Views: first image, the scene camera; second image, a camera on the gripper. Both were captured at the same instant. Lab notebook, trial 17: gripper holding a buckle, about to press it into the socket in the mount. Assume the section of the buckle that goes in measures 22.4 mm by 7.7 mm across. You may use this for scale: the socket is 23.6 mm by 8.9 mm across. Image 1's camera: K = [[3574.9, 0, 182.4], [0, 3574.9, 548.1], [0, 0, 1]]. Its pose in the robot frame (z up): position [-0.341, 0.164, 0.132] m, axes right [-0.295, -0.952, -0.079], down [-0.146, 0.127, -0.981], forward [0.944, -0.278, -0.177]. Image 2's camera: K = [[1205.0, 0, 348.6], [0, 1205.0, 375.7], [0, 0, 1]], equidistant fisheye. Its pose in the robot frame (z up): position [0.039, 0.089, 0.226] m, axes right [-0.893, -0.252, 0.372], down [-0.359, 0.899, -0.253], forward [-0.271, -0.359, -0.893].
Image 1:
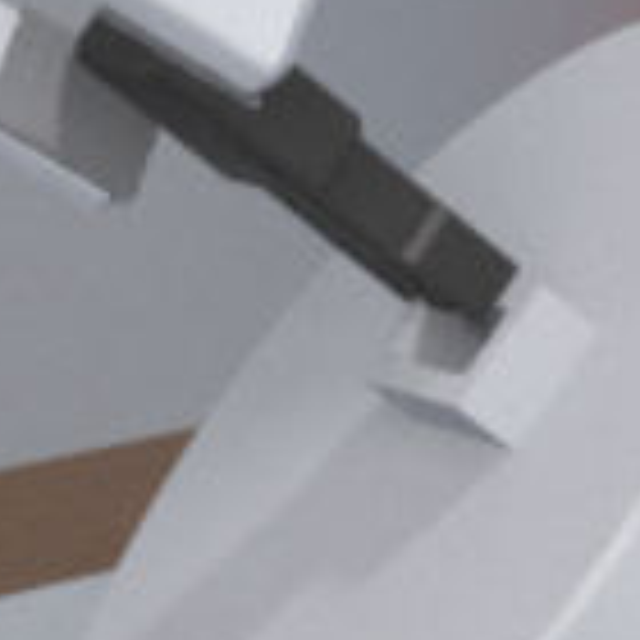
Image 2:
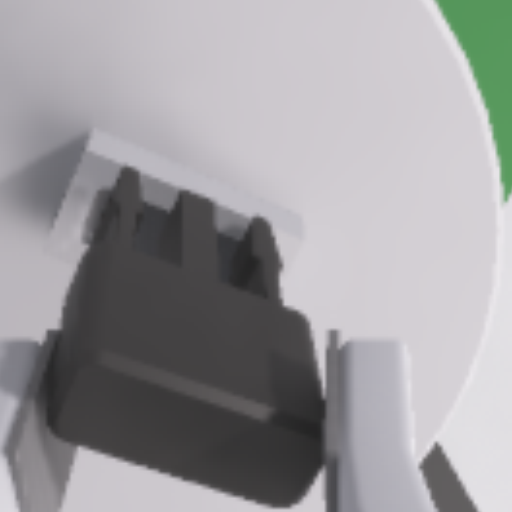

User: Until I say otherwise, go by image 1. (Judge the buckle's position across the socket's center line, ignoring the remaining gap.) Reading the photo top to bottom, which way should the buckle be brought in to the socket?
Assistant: Toward the bottom
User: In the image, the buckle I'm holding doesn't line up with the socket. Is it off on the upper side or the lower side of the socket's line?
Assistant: upper
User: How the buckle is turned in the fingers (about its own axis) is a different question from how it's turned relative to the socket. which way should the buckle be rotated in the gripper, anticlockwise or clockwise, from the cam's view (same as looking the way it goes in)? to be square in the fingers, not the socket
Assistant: anticlockwise
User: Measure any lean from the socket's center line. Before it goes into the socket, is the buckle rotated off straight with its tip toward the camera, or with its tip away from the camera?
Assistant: It's rotated with its tip away from the camera.
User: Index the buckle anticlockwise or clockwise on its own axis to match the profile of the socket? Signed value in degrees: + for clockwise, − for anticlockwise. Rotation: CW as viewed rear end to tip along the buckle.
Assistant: 0
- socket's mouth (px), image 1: [447, 332]
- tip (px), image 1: [461, 284]
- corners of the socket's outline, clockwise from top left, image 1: [431, 291], [510, 308], [463, 376], [386, 355]
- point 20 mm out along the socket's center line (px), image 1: [309, 226]
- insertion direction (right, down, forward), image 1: [0.77, 0.55, 0.33]
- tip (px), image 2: [185, 218]
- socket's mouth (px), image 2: [171, 246]
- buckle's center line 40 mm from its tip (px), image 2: [189, 390]
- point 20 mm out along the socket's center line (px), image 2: [159, 318]
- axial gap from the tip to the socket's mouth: 1.8 mm
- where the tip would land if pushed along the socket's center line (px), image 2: [186, 212]
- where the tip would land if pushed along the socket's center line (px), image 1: [473, 294]
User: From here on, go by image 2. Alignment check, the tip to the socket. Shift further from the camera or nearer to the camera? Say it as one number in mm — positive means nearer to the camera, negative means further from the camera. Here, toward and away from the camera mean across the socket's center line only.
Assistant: -5.1
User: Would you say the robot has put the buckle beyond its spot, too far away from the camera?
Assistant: No
